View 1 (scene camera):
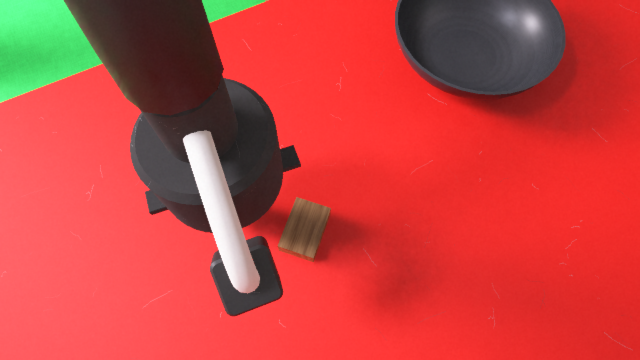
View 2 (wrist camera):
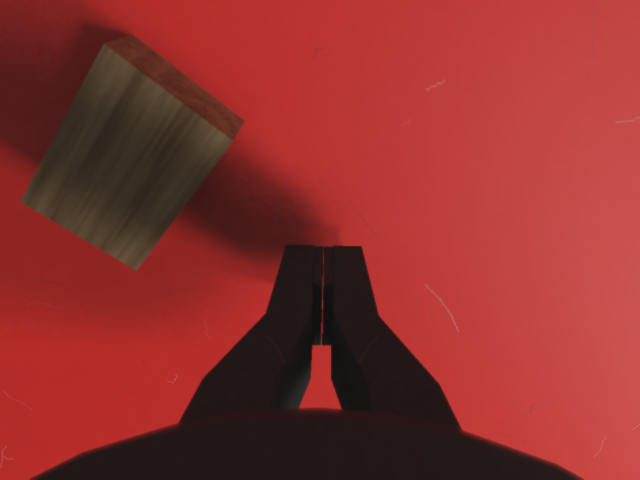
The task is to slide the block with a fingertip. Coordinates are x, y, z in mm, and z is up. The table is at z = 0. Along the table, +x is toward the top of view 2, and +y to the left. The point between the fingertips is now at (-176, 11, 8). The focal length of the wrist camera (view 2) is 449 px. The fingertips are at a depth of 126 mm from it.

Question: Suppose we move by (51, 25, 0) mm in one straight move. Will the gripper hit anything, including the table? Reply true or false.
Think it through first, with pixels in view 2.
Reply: Path of the gripper's tip: (323, 276) to (214, 90)
Height above the table: 8 mm to 8 mm
After 31 mm, a finger hits the block at (217, 156).
Answer: true
